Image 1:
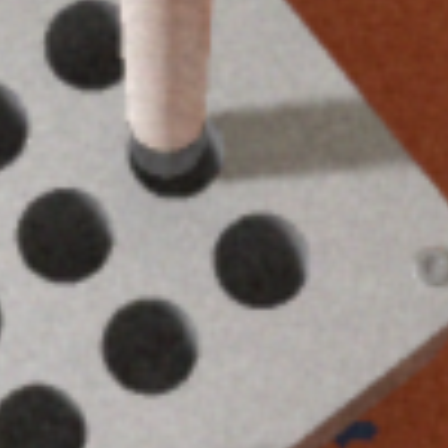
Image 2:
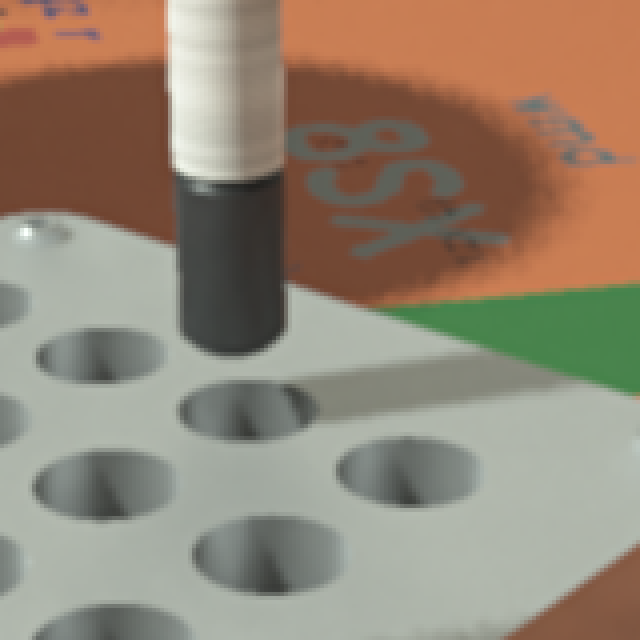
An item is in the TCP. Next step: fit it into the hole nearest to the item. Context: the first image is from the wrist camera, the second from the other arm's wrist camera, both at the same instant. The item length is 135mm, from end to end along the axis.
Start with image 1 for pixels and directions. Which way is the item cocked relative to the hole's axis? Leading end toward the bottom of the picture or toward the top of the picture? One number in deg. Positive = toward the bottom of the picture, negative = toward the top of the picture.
0
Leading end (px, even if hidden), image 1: x=167, y=141
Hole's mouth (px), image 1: x=176, y=151
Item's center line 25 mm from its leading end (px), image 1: x=166, y=86
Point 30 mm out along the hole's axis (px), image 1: x=177, y=88
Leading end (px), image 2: x=233, y=341
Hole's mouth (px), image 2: x=248, y=410
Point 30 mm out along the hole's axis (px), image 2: x=239, y=6
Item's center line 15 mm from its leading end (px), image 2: x=228, y=140
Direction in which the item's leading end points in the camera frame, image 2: [0.04, 0.95, 0.32]
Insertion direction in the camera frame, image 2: [0.04, 0.95, 0.32]
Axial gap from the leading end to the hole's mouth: 0.55 cm
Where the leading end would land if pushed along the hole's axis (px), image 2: x=235, y=411
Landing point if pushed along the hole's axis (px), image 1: x=166, y=152
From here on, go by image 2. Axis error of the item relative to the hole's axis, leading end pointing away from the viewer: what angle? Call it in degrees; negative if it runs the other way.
0
